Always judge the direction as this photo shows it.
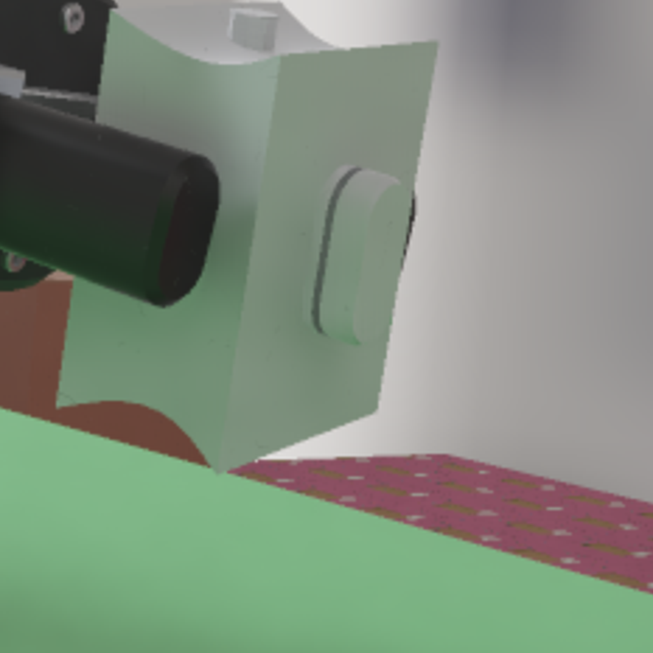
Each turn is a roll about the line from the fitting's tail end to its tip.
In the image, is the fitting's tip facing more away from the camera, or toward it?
Toward
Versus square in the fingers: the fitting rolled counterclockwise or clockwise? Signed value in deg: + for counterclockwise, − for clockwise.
+9
